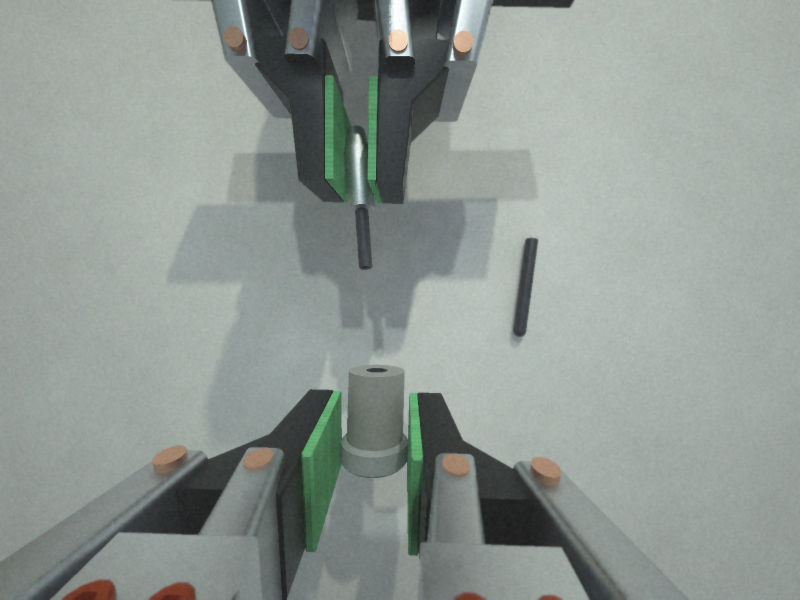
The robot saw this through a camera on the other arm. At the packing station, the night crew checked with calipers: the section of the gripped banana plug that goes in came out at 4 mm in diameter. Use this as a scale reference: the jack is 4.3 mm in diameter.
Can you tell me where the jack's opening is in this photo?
(377, 370)
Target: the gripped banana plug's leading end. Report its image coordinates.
(365, 269)
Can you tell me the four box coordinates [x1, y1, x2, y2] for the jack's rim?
[369, 368, 384, 371]
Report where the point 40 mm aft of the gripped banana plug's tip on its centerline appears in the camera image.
(356, 137)
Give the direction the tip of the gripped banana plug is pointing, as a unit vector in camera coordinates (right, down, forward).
[0.07, 1.00, -0.03]
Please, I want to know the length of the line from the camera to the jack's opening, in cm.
8.3 cm
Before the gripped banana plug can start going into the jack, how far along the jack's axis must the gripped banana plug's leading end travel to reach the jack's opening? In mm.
29.5 mm
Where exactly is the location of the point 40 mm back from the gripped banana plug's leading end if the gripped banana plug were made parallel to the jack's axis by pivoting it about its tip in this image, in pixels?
(370, 136)
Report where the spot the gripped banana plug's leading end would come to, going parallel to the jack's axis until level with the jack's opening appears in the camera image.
(362, 369)
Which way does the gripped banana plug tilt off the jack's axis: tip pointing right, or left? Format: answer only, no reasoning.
right
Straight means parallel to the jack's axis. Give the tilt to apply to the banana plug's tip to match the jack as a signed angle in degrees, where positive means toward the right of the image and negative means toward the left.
-6°
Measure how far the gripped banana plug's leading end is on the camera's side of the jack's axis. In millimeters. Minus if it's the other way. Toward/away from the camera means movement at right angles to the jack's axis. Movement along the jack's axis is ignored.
-1.5
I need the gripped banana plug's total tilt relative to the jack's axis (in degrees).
6 degrees
